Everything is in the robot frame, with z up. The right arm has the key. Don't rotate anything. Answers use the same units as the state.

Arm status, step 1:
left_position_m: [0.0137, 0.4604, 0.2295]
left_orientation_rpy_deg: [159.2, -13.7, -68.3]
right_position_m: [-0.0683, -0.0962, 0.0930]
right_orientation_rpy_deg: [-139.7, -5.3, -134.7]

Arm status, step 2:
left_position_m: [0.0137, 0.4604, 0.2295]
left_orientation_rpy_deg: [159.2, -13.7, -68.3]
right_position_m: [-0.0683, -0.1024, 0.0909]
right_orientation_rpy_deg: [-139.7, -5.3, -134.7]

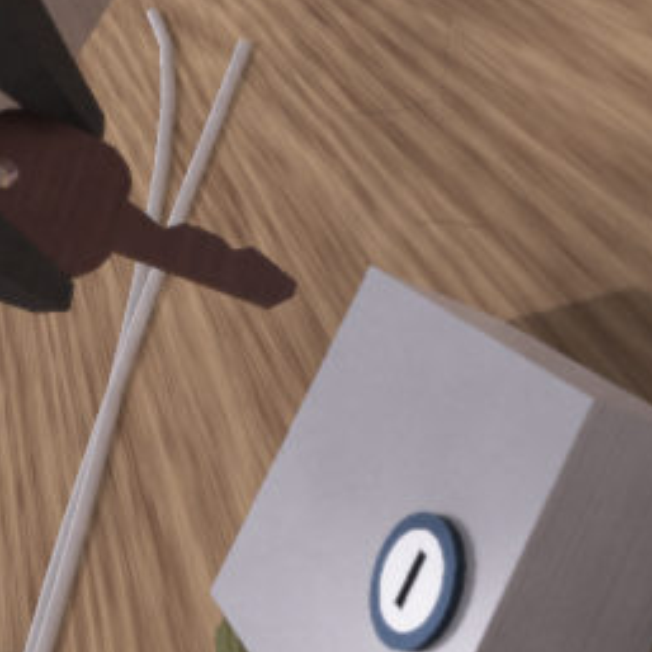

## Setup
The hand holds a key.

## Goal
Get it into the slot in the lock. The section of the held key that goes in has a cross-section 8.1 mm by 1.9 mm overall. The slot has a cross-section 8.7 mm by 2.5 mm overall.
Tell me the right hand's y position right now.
-0.1024 m

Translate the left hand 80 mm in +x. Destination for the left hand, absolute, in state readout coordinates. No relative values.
[0.0937, 0.4604, 0.2295]
